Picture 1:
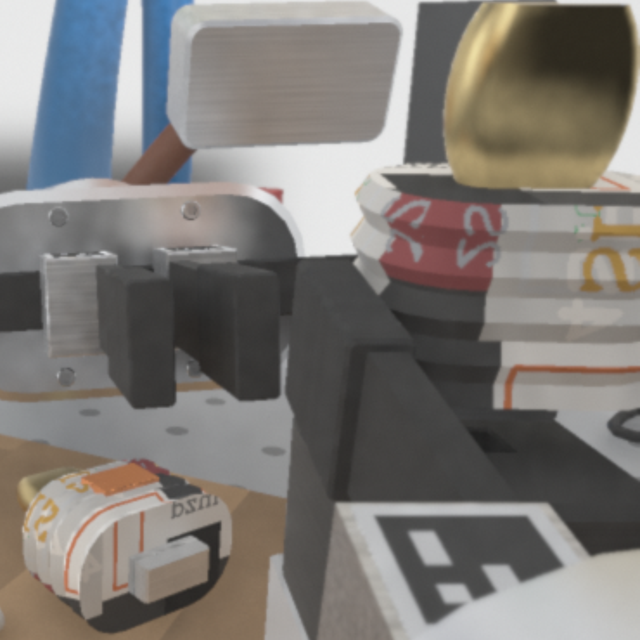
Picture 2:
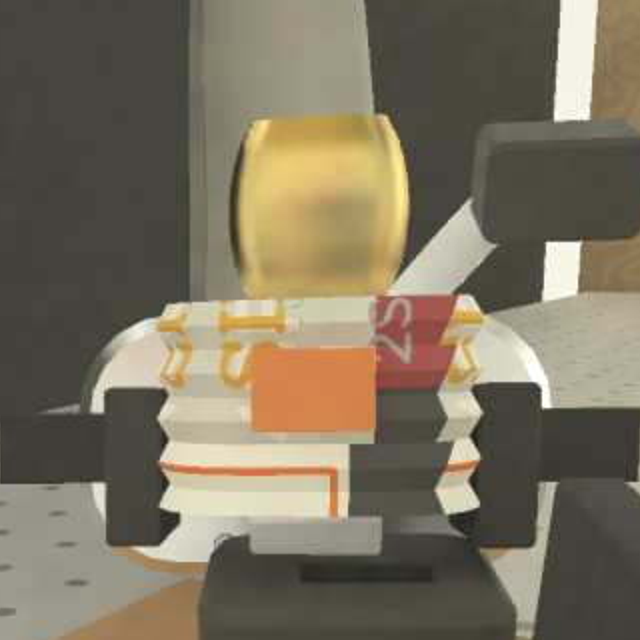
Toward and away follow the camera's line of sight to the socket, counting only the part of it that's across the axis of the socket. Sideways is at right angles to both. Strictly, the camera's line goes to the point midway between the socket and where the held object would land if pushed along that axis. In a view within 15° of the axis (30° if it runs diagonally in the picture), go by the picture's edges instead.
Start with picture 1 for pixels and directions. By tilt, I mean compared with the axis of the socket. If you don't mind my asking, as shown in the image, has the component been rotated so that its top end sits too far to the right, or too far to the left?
Its top end sits 2° too far to the right.
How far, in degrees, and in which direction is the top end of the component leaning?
2° to the right
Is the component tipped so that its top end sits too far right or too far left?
right
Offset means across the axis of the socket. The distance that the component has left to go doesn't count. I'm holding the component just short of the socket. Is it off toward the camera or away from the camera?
It's off away from the camera.
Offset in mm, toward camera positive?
-5 mm
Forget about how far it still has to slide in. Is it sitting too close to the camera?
No
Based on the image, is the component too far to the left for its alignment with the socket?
No
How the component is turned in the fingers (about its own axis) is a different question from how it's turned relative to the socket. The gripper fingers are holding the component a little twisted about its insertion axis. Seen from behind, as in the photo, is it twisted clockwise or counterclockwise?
Clockwise
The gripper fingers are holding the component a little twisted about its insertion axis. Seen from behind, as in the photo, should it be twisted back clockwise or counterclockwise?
Counterclockwise
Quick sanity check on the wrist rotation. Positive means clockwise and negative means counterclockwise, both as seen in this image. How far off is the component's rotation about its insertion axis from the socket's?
3°
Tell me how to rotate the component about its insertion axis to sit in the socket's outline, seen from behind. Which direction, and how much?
Counterclockwise, 3 degrees
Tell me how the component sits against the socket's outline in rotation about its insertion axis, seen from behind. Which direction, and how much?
Clockwise, 3 degrees
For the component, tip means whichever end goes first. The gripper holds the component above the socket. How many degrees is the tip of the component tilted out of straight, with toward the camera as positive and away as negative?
-5°
